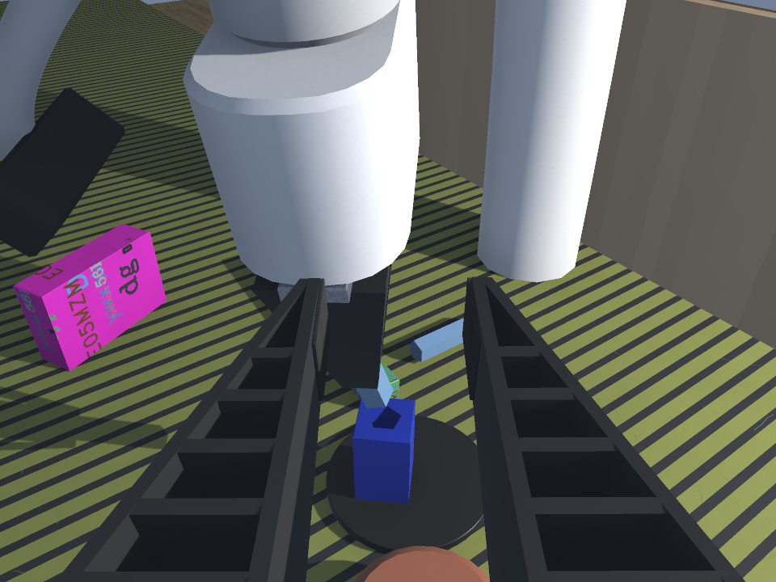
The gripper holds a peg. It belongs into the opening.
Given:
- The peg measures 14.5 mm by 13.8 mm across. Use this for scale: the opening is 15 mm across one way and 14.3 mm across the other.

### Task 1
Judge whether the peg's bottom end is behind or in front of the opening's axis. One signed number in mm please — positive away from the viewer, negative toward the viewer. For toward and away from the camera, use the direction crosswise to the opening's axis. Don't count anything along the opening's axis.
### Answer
0.8

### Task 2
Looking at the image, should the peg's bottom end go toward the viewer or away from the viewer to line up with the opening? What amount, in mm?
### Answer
0.8 mm toward

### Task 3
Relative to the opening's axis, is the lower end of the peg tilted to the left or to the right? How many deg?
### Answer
16 deg right

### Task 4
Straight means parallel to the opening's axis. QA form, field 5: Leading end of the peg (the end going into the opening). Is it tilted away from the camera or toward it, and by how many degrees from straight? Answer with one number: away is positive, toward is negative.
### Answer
10°
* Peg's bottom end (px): [377, 396]
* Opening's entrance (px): [385, 418]
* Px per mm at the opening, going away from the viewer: 1.6
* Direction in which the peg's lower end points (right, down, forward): [0.26, 0.67, 0.69]
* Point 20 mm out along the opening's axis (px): [384, 386]
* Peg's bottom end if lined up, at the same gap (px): [384, 397]
